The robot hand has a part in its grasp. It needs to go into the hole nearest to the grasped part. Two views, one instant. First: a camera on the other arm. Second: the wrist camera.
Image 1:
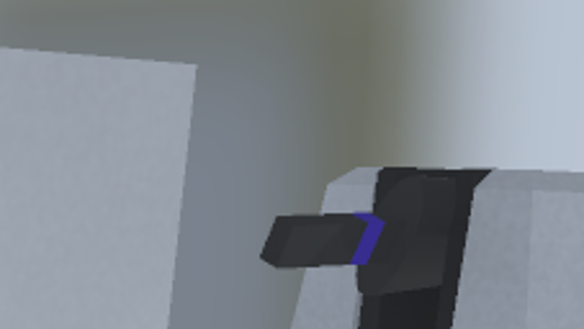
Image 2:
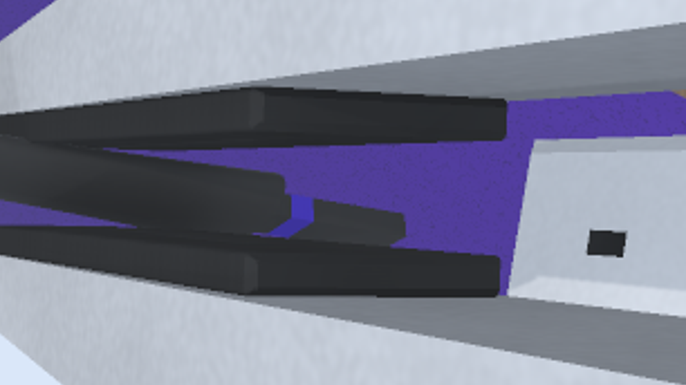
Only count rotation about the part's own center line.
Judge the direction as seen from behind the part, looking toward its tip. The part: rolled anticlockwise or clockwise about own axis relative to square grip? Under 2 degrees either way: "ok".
anticlockwise
